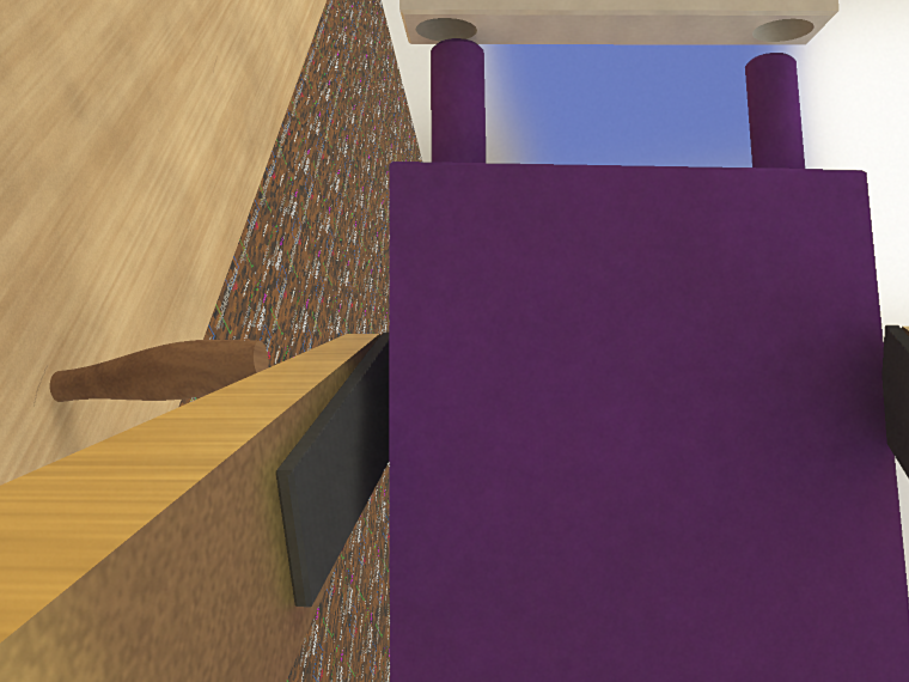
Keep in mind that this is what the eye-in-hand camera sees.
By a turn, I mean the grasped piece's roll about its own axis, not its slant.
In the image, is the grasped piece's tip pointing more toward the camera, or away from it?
Away
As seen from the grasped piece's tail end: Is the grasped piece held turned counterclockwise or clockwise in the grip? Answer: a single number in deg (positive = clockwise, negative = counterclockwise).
16
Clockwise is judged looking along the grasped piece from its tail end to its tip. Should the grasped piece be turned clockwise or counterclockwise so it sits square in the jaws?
Counterclockwise
